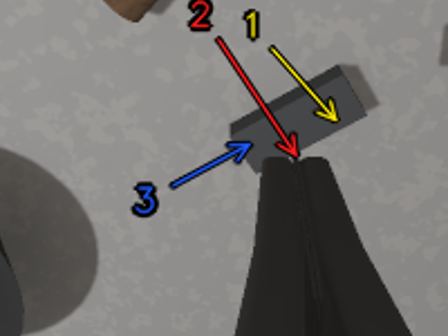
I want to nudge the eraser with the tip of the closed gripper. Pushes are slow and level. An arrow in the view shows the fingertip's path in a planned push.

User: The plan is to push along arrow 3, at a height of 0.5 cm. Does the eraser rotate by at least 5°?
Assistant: No.
